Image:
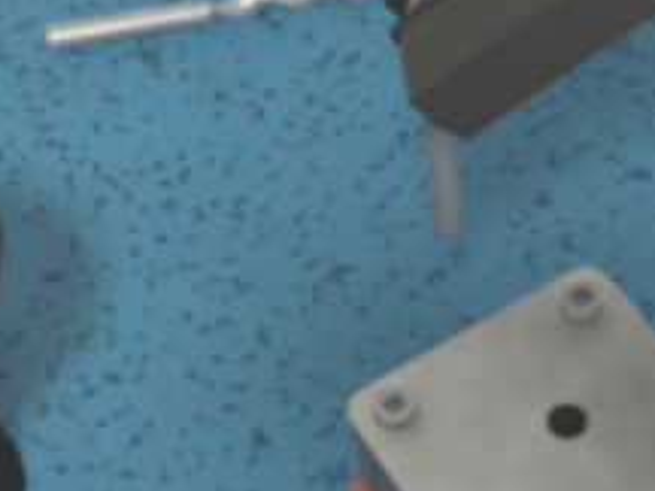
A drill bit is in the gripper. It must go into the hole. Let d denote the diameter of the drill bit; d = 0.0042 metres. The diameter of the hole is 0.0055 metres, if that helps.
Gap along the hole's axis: 6.7 mm
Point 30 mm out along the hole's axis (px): [563, 275]
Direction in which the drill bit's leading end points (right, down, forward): [0.08, 0.43, 0.90]
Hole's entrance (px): [567, 421]
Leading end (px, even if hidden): [448, 225]
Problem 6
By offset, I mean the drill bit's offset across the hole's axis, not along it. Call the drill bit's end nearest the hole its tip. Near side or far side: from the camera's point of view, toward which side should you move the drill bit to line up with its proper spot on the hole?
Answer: Near side
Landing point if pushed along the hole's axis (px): [452, 257]
